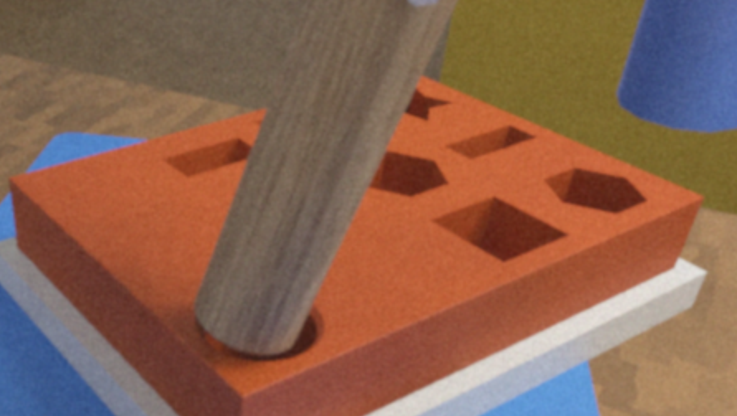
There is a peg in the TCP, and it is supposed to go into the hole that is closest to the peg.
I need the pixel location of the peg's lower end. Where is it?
[243, 324]
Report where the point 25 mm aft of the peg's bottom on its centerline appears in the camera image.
[272, 253]
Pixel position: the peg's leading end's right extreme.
[287, 337]
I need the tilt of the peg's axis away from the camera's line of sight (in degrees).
57 degrees
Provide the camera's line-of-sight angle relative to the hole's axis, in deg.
54 degrees
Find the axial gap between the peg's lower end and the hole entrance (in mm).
4.0 mm
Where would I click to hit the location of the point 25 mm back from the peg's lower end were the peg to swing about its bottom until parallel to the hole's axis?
[247, 250]
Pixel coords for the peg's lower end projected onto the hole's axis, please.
[260, 310]
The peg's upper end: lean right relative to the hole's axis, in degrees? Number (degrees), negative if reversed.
+16
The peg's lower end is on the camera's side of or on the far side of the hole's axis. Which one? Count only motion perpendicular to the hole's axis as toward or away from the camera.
Camera's side
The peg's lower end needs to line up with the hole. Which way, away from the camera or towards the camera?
Away
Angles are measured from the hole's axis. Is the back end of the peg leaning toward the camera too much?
No
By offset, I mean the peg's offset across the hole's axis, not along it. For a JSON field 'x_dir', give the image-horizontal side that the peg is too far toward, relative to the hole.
left
